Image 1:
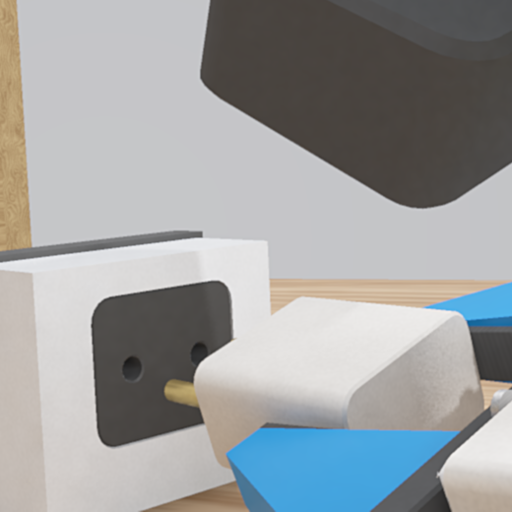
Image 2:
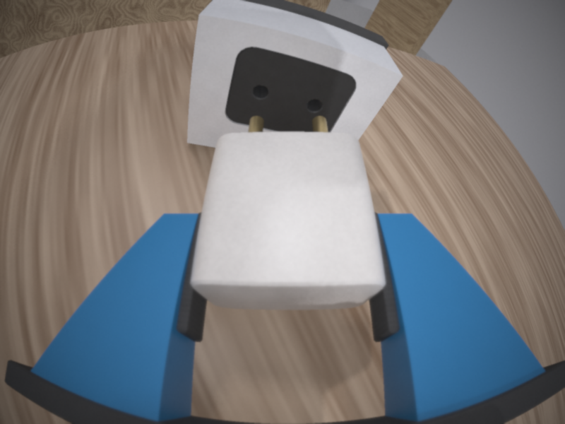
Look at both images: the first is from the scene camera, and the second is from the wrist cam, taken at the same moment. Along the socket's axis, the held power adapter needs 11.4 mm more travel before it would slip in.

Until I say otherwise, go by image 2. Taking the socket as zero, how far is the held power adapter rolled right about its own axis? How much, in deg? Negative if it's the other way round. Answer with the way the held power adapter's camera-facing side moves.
-18
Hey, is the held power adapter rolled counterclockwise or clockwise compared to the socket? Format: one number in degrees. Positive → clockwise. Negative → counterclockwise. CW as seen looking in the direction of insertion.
-18
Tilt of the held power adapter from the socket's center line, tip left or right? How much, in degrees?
0 degrees
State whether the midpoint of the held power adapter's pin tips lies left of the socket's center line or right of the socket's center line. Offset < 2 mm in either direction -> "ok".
ok
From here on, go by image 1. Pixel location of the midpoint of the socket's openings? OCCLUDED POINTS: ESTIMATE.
[167, 361]
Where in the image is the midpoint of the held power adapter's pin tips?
[203, 368]
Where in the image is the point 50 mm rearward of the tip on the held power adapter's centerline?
[405, 406]
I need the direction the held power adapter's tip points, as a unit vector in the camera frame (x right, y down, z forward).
[-0.61, -0.03, 0.80]
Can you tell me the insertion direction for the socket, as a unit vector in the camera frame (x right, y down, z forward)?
[-0.61, -0.03, 0.80]
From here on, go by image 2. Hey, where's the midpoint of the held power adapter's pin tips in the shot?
[288, 120]
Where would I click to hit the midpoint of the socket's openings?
[288, 99]
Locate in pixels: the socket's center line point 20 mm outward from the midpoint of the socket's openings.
[288, 138]
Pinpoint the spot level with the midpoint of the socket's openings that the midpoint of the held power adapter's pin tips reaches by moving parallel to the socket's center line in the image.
[288, 99]
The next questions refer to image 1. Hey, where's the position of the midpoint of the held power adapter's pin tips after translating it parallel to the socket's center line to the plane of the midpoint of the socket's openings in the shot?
[167, 361]
